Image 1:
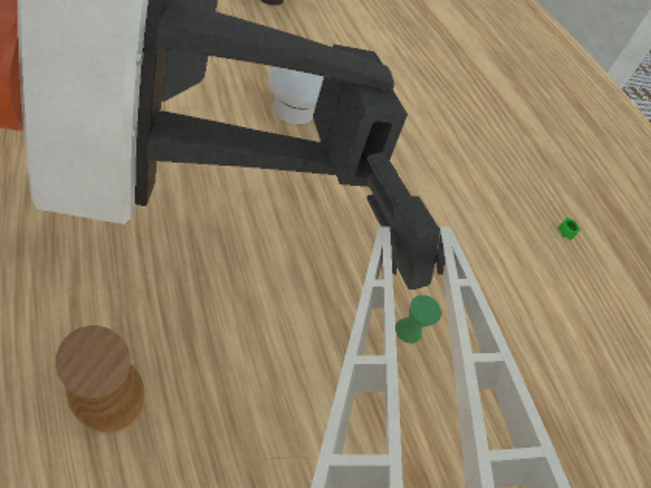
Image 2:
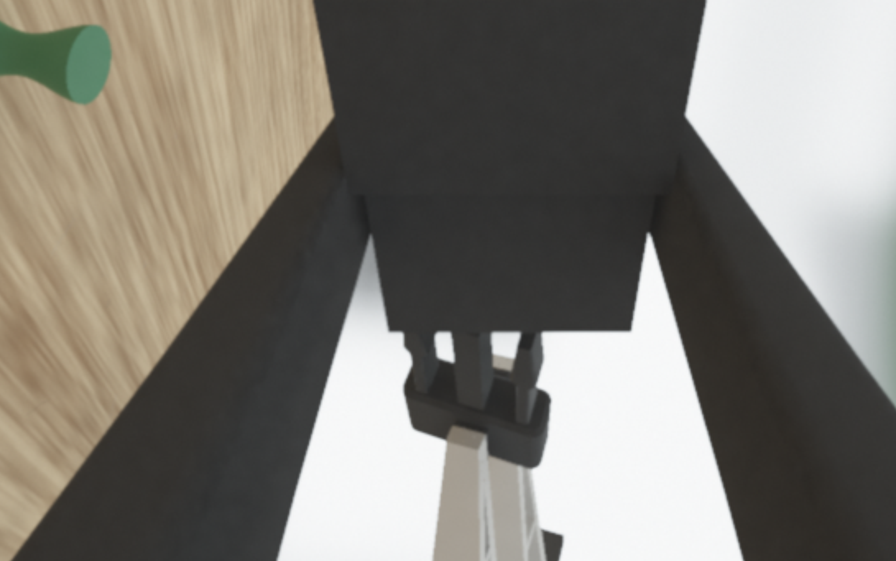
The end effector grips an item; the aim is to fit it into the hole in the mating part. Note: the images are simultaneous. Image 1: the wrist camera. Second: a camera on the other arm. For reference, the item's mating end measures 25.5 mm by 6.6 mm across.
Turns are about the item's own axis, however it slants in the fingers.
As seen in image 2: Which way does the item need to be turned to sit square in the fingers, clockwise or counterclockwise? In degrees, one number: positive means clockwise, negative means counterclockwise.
1
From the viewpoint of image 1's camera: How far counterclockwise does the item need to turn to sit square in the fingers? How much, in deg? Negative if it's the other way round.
1
